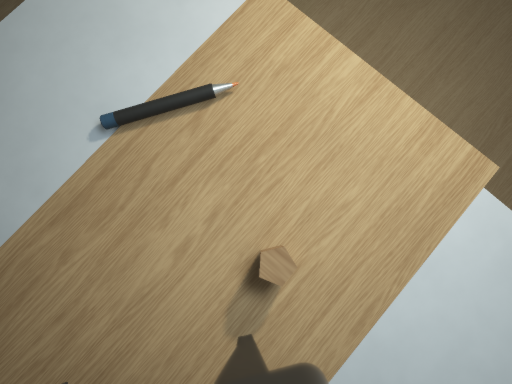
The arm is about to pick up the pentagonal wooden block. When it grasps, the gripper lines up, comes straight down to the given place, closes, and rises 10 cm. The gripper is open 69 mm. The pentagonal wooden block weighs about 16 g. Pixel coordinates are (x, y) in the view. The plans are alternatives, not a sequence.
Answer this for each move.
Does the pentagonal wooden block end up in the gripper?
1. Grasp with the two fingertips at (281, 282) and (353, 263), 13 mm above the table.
No.
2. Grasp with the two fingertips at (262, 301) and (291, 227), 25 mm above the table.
Yes.
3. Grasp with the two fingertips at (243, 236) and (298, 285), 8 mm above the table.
Yes.
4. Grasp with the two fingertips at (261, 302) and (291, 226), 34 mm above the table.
Yes.
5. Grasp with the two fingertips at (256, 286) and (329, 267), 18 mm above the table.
No.
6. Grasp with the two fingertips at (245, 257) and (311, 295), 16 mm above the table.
Yes.
